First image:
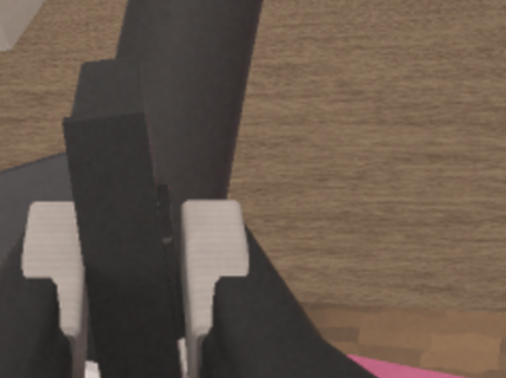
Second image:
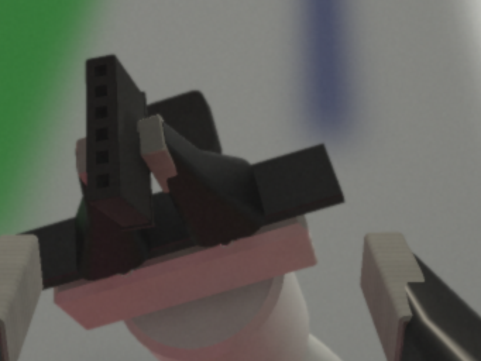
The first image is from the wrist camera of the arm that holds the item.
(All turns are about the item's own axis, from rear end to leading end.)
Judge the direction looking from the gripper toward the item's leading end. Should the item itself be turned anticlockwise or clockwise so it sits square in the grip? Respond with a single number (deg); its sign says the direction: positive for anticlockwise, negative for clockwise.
-7

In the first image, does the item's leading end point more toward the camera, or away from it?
Away

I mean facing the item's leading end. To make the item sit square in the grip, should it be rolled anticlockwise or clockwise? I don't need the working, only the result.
Anticlockwise

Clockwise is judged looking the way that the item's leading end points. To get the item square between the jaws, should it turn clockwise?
Yes
